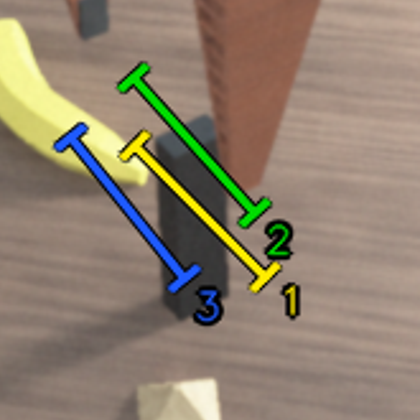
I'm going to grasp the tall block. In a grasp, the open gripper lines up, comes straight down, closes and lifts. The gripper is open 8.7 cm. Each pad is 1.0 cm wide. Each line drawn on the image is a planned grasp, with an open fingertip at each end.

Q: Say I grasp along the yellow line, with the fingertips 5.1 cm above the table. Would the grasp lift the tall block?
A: Yes
